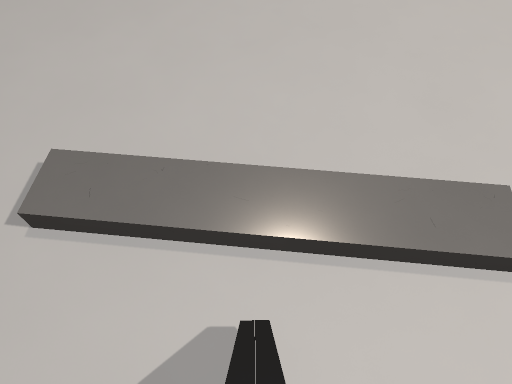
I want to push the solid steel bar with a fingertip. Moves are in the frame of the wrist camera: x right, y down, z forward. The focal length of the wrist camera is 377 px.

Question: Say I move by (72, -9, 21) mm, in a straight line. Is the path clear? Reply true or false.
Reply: false
